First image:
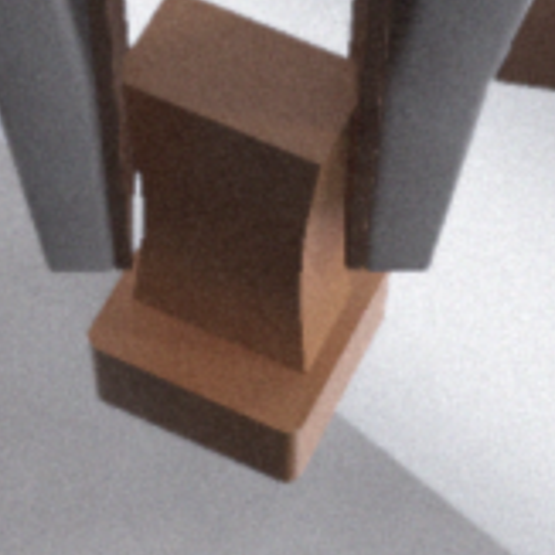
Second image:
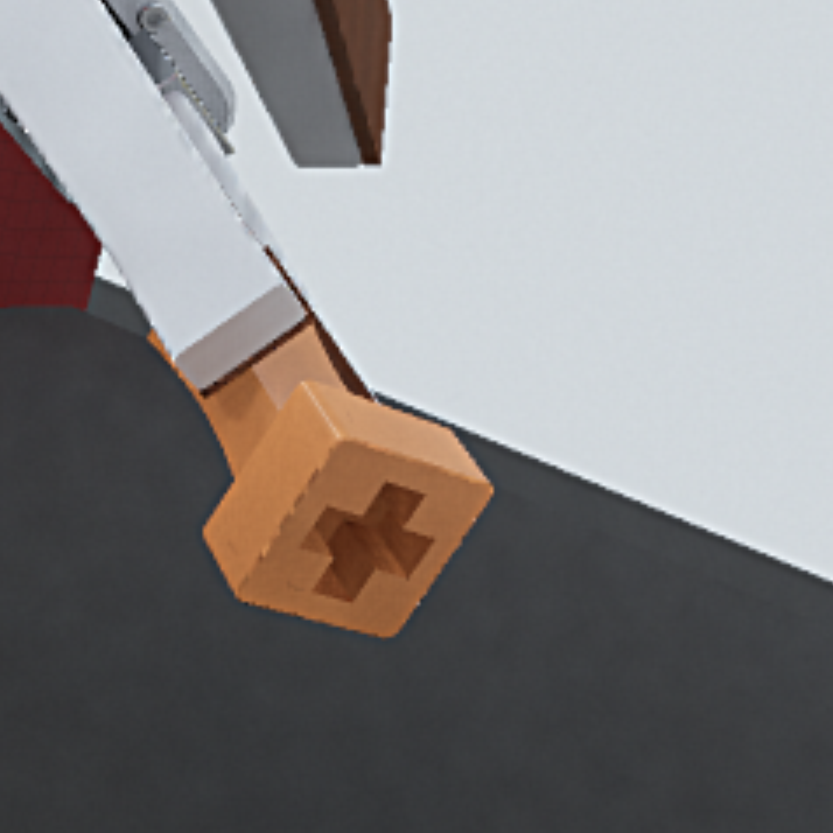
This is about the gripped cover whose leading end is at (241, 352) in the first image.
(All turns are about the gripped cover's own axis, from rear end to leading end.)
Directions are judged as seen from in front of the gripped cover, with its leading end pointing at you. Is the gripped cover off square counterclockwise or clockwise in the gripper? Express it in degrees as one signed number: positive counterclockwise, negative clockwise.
26
